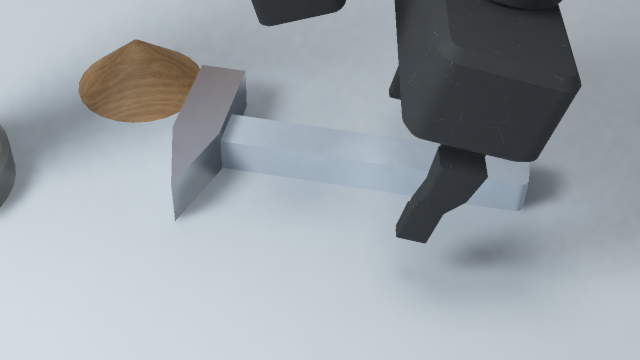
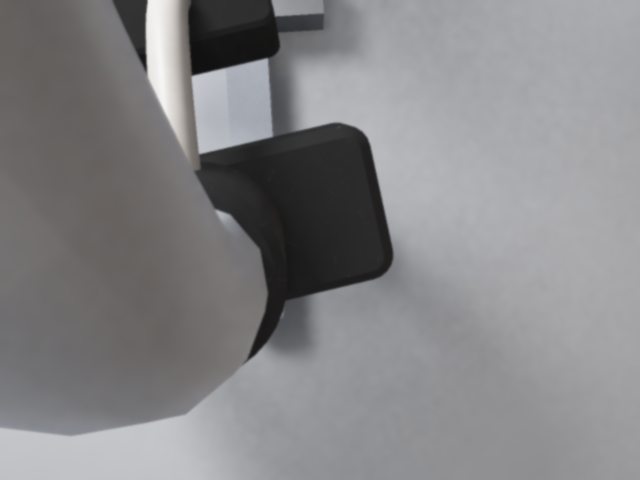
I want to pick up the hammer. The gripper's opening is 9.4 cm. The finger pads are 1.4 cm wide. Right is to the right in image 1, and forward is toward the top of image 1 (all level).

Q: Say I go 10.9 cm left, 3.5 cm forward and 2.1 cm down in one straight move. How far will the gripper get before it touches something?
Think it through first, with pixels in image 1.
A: Path of the gripper's tip: (405, 160) to (193, 142)
Height above the table: 2.8 cm to 0.7 cm
After 8.4 cm, a finger hits the hammer at (245, 84).
Answer: About 8.4 cm
